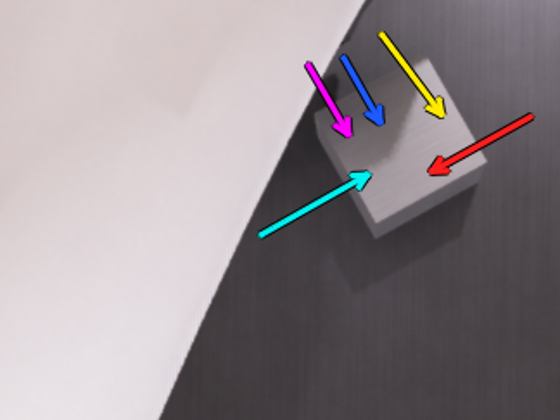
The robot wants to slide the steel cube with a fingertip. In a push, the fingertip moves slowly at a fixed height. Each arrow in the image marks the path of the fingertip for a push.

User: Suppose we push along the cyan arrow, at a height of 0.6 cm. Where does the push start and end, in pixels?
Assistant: From (261, 234) to (367, 174)

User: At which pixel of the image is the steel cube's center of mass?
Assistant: (399, 149)

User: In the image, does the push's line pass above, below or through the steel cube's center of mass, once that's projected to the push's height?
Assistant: Through it

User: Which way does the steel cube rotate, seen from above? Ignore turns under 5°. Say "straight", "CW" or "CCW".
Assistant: straight
